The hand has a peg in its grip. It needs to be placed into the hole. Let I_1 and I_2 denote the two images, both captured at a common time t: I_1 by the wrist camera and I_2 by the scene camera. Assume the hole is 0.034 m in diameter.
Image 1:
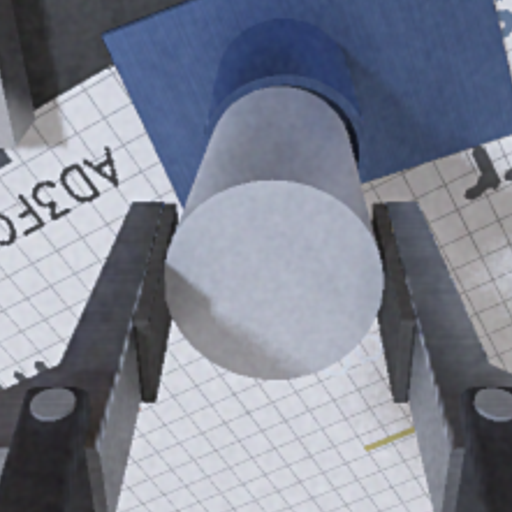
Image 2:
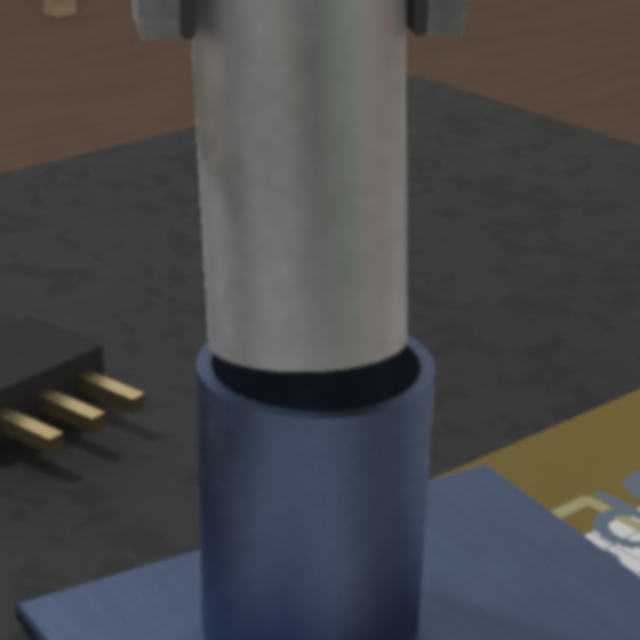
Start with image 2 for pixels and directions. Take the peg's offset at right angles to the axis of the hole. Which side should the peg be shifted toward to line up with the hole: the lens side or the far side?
the lens side

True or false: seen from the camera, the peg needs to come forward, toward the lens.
True

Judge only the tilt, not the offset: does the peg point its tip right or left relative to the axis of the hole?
right

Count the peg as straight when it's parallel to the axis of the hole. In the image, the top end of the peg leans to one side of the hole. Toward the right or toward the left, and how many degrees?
Toward the left, 3°

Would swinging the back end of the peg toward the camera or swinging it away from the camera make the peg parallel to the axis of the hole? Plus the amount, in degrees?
toward, 7°

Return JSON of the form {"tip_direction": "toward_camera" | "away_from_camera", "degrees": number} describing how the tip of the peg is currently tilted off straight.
{"tip_direction": "toward_camera", "degrees": 7}
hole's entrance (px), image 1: (285, 156)
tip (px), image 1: (280, 157)
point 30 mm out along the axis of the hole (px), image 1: (287, 216)
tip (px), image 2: (308, 339)
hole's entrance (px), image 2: (316, 363)
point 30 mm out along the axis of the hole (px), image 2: (320, 184)
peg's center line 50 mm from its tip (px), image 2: (298, 16)
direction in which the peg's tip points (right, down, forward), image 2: [0.00, 0.92, 0.40]
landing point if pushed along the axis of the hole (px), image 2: (307, 360)
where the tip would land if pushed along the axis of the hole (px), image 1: (280, 151)

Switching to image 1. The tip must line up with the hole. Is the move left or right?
right
